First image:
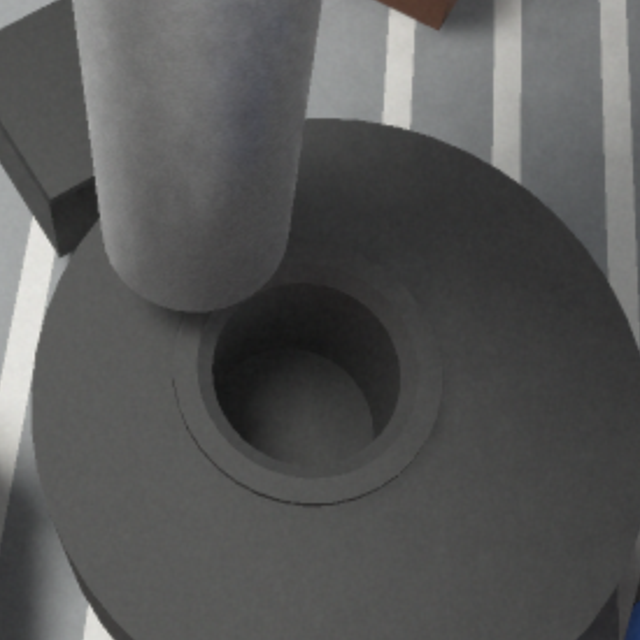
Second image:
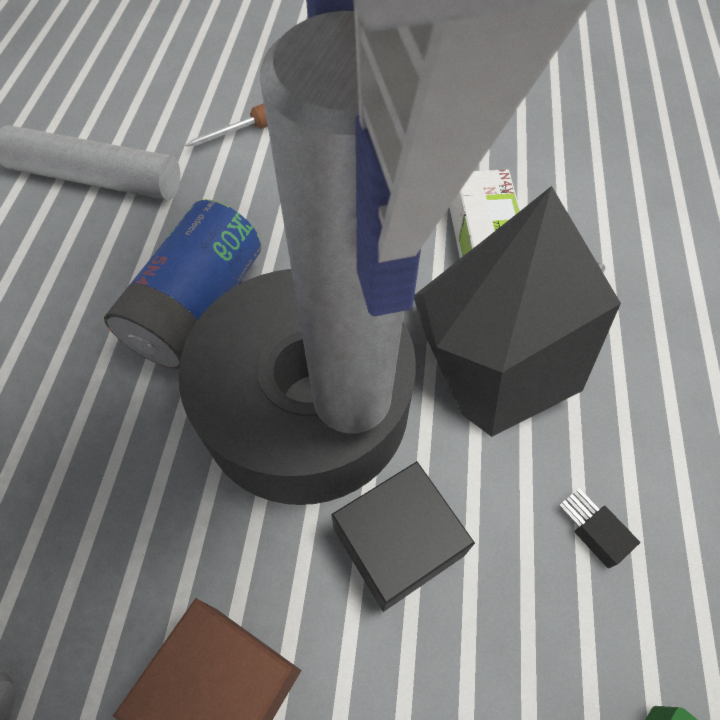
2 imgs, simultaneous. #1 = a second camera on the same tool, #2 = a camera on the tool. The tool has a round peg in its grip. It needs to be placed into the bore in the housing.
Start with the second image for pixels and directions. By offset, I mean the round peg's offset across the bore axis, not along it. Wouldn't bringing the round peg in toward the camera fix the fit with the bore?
No
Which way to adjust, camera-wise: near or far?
Far.
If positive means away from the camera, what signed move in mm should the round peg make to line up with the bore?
+17 mm
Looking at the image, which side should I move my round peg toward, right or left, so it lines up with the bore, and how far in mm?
Left, 13 mm
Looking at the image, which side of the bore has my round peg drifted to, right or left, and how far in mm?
Right, 13 mm
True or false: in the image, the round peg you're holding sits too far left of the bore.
False
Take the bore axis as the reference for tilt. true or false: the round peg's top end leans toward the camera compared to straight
true
